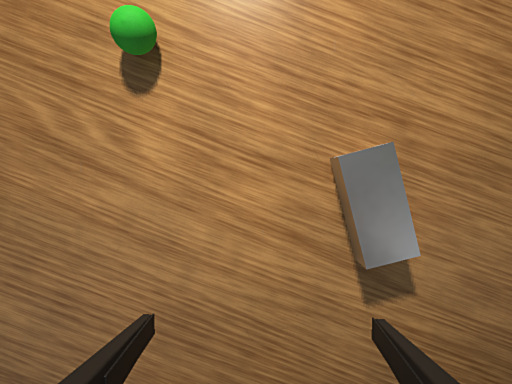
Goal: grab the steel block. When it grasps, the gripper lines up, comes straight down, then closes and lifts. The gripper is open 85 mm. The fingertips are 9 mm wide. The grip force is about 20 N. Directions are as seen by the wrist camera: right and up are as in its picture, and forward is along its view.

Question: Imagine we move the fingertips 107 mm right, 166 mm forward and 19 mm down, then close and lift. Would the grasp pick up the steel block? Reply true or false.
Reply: false

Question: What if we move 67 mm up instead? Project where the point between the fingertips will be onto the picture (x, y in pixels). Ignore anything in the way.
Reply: [262, 154]

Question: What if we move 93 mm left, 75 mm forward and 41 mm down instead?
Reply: [117, 334]

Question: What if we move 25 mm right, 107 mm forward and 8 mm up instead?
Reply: [291, 249]

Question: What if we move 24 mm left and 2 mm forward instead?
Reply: [201, 323]

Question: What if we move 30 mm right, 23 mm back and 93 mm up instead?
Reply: [361, 62]

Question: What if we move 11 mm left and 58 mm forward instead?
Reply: [241, 279]

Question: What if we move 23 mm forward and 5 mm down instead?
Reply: [261, 314]
